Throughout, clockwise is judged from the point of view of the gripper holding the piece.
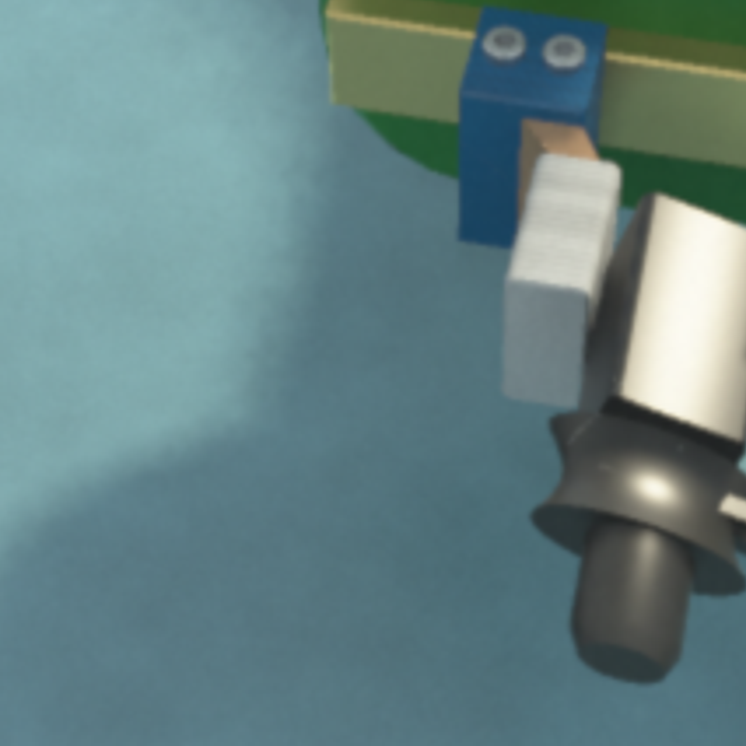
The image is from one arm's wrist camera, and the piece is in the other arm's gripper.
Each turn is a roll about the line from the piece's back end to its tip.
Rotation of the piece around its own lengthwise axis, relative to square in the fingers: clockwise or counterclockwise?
counterclockwise

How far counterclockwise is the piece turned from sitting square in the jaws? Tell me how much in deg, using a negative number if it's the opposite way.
18

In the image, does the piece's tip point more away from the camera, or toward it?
toward
